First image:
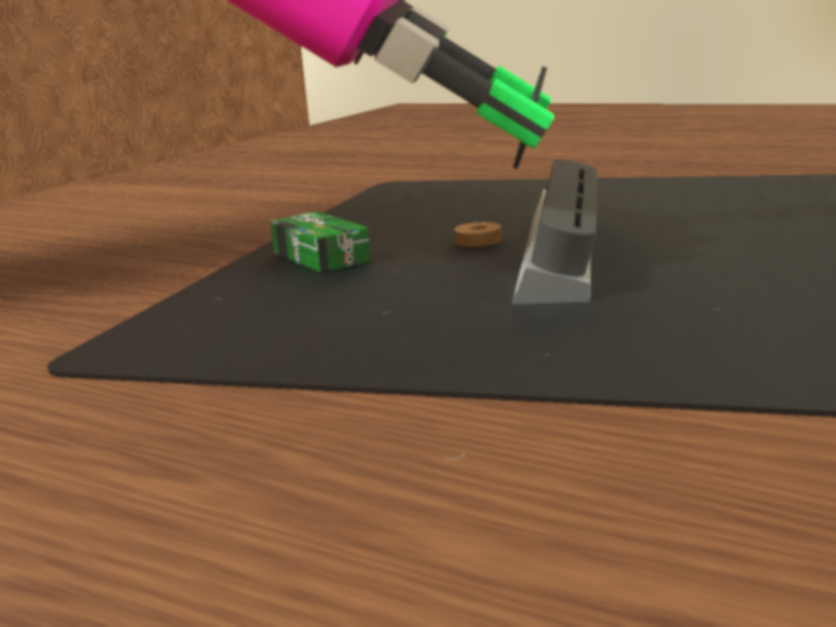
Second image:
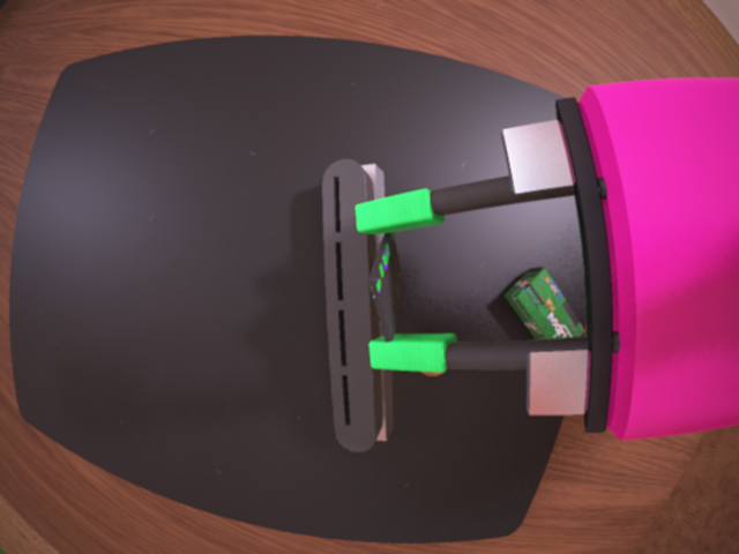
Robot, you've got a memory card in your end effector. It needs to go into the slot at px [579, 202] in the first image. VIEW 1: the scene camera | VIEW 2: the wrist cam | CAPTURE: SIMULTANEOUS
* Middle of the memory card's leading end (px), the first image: [519, 157]
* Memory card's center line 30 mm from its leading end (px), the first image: [538, 84]
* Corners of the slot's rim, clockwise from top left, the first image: [576, 195], [583, 196], [582, 210], [575, 208]
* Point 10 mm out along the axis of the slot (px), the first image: [586, 176]
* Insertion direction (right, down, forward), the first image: [-0.20, 0.93, 0.32]
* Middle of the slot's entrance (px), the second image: [339, 271]
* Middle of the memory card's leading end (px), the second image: [395, 257]
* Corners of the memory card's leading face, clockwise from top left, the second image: [386, 227], [392, 226], [404, 284], [398, 284]
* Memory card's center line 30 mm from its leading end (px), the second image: [382, 310]
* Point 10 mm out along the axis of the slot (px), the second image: [331, 271]
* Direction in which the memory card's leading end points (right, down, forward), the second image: [0.19, -0.55, 0.81]
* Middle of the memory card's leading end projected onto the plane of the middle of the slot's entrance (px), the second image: [400, 258]
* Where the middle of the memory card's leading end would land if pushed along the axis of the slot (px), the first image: [511, 189]

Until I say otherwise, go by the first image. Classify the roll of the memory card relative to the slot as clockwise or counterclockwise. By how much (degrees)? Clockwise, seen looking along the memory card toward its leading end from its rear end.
Counterclockwise, 3.5 deg

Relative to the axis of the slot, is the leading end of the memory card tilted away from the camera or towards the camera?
Towards

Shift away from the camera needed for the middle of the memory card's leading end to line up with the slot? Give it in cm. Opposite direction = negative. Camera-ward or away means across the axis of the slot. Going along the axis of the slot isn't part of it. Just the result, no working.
0.4

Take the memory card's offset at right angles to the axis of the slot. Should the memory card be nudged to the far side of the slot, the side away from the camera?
Yes
